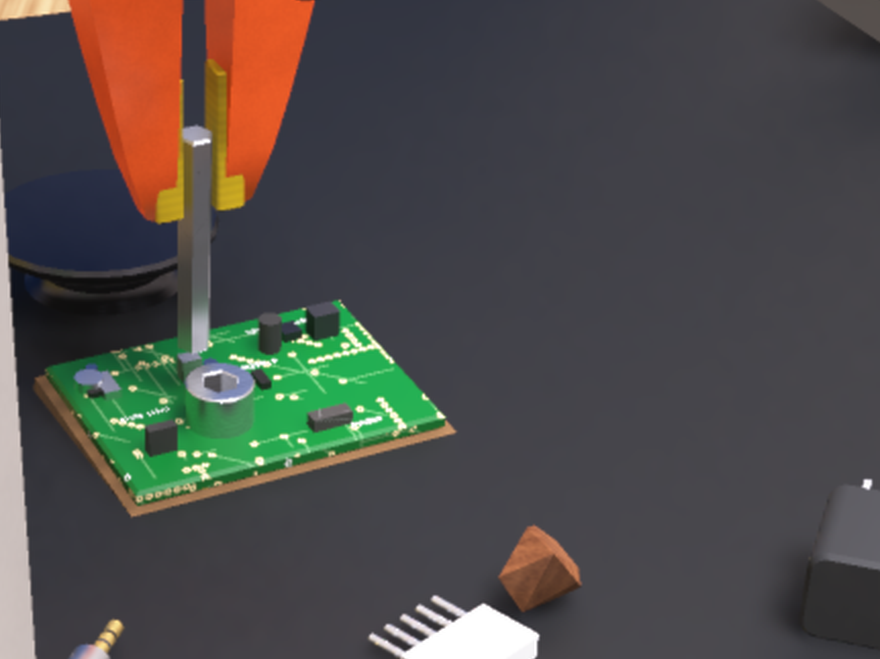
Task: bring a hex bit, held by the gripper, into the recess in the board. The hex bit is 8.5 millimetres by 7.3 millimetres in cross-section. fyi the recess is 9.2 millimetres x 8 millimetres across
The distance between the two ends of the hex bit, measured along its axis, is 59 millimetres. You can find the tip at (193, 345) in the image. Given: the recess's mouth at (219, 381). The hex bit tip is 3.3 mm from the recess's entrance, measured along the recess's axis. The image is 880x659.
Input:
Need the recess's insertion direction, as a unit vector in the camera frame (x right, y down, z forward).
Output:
[-0.05, 0.74, 0.67]
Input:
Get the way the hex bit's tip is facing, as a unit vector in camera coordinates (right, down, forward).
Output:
[-0.07, 0.70, 0.71]
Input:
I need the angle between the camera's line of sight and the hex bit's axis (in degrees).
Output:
54°
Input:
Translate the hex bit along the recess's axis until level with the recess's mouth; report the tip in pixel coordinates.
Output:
(193, 356)
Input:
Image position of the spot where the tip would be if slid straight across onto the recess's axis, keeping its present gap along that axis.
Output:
(219, 370)
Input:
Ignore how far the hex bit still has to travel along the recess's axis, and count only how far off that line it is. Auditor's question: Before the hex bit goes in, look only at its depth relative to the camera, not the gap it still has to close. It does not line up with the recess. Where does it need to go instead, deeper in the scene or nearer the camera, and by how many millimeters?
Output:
Nearer the camera, 11.2 mm
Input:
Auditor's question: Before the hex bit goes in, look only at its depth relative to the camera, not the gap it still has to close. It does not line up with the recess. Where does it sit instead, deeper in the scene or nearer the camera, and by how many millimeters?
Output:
Deeper in the scene, 11.2 mm
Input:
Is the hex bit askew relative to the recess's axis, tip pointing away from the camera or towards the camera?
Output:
Away
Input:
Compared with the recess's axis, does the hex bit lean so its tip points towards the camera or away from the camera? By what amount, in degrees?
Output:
Away, 4°
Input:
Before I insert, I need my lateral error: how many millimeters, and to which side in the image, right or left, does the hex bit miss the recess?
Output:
6.5 mm, left
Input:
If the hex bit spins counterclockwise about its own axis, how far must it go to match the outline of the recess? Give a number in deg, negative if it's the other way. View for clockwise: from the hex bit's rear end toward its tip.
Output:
0
